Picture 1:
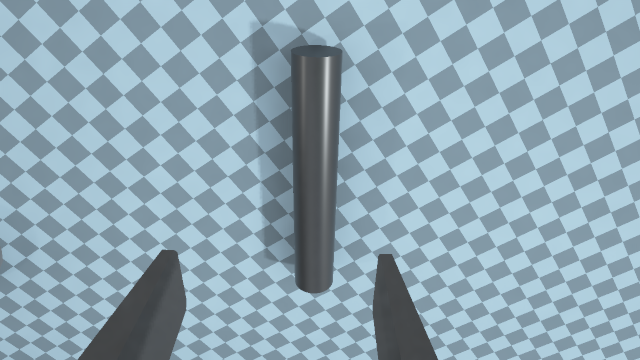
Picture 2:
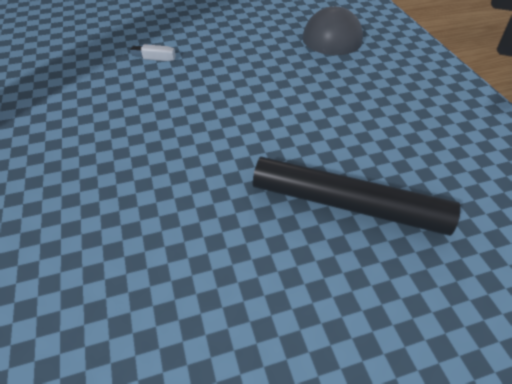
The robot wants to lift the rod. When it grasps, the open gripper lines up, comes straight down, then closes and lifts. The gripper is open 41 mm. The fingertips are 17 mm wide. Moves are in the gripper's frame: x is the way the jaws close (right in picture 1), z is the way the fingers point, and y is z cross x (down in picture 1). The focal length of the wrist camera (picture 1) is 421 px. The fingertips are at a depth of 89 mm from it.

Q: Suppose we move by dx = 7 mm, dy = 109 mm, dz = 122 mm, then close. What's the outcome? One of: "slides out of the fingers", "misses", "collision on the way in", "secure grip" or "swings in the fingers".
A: secure grip
